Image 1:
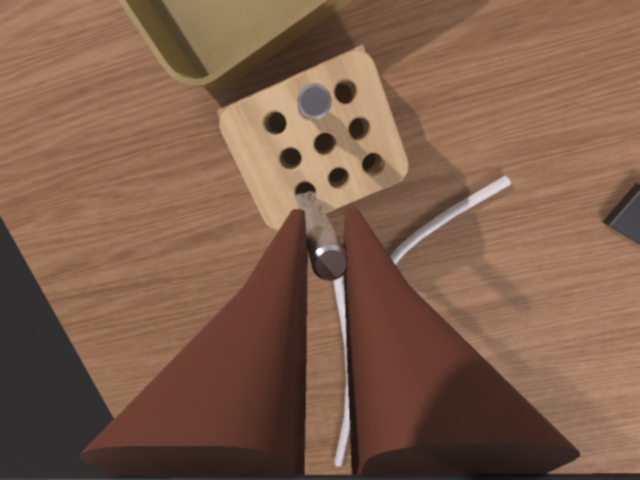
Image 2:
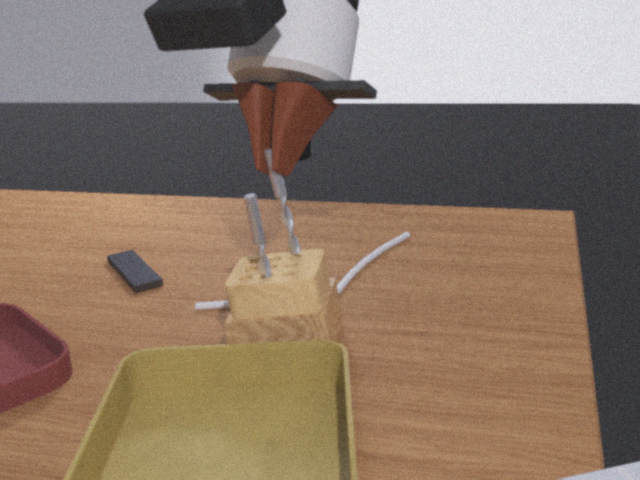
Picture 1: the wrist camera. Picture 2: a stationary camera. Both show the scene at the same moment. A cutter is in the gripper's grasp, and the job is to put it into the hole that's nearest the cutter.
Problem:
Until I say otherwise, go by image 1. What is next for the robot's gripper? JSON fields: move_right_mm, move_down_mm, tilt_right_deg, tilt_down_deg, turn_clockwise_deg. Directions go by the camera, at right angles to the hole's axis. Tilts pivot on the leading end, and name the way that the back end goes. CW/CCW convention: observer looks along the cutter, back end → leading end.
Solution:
{"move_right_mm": 0.0, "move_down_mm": -1.4, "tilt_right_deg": -4, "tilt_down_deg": 0, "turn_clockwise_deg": 0}
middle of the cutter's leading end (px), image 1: (305, 197)
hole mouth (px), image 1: (305, 192)
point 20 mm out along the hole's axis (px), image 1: (306, 204)
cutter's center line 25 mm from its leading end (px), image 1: (311, 213)
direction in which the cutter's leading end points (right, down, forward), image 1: [-0.11, -0.29, 0.95]
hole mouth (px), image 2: (295, 256)
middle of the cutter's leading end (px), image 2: (295, 252)
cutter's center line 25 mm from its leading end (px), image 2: (286, 215)
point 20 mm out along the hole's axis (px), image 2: (289, 227)
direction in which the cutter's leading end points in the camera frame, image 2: [0.22, 0.92, 0.31]
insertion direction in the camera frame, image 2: [0.17, 0.92, 0.34]
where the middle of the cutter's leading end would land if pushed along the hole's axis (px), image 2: (296, 255)
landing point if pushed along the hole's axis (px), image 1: (305, 196)
